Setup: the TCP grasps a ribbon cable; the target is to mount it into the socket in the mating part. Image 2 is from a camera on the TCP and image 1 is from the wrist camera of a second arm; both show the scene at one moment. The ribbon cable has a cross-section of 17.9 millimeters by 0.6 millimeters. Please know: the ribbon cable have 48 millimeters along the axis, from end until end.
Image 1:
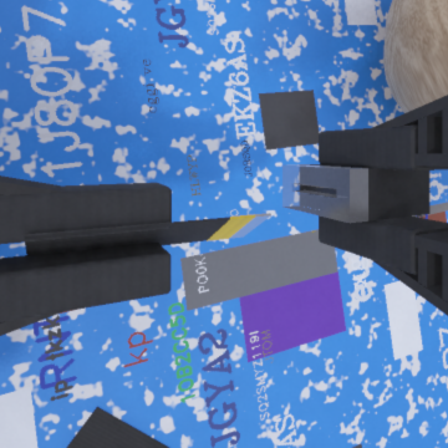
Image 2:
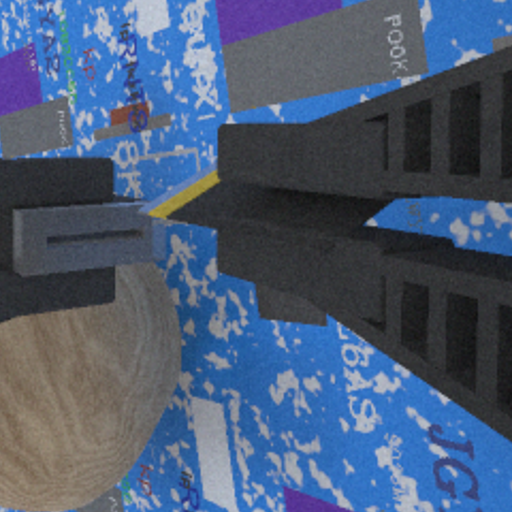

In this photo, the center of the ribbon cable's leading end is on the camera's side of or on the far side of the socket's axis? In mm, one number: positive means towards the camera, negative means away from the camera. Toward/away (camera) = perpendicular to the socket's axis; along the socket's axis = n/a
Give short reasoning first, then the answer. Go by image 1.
Image 1: tip at (256, 225), socket at (311, 190)
Image 2: tip at (177, 187), socket at (97, 237)
Let g be the gap along the axis, d the offset away from image 1's camera, and s the offset downward in image 1
s ≈ 7.3 mm
In image 1 it looks 14.4 mm out along the axis: 0.84 g + 0.54 d - 0.02 s = 14.4
In image 2 it looks 10.9 mm out along the axis: 0.43 g + 0.79 d - 0.45 s = 10.9
Solving: g = 8.9 mm, d = 13.1 mm
=> -13.1
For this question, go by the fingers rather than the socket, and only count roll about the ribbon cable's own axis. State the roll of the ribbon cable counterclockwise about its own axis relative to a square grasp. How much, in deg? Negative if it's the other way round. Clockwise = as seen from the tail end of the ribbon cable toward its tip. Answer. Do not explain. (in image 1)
27
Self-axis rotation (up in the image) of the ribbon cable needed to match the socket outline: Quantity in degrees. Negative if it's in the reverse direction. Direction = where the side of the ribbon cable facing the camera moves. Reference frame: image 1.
-26
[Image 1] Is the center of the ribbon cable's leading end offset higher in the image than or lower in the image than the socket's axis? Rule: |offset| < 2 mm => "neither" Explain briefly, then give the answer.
Tip at (256, 225), socket at (311, 190)
Gap along the axis ≈ 8.8 mm
Pushed straight in, it lands at (286, 222)
Its miss has a component of 29.9 px down in the image
Scale that way ≈ 4.09 px/mm
Offset = 29.9 / 4.09 = 7.3 mm
=> Lower
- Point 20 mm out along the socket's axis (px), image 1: (231, 195)
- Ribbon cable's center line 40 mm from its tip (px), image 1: (72, 244)
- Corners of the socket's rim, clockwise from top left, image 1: (291, 183), (336, 190), (336, 198), (291, 190)
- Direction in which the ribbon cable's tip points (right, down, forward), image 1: [0.86, 0.00, 0.52]
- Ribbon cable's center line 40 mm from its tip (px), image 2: (330, 207)
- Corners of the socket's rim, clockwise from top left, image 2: (48, 237), (143, 228), (143, 238), (48, 247)
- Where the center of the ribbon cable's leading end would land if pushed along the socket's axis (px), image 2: (154, 184)
